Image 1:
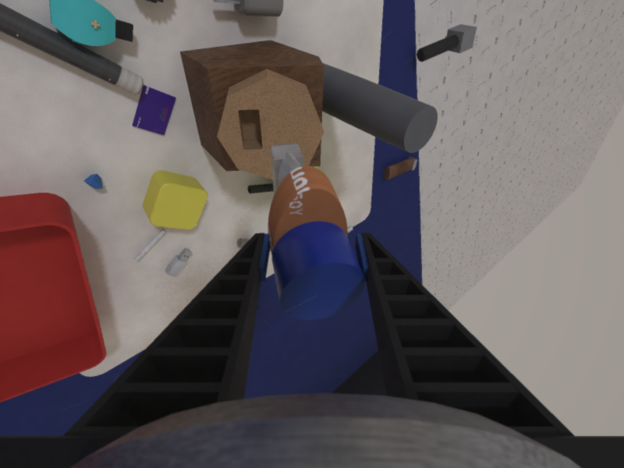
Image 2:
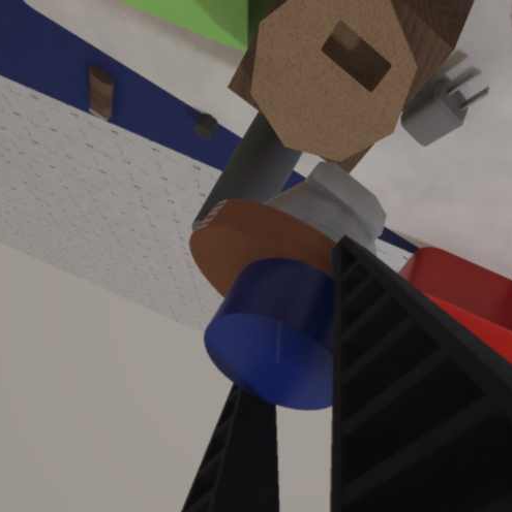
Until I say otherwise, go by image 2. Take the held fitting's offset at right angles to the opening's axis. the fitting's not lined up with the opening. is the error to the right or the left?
to the right
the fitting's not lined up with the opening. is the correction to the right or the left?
to the left
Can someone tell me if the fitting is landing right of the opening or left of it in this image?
It's landing right of it.
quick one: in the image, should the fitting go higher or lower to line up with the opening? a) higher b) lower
a
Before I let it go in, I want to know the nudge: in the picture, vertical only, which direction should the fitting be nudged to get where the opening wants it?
Up
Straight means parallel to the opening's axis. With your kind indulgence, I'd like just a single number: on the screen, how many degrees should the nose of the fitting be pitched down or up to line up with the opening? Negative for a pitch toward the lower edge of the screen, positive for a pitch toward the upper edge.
-2°
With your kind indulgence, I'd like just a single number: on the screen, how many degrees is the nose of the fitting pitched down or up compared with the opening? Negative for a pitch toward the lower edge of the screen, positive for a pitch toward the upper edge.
+2°
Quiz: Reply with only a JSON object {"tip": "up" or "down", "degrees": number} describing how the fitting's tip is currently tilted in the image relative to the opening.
{"tip": "up", "degrees": 2}
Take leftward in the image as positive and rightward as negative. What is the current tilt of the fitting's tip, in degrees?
-8°
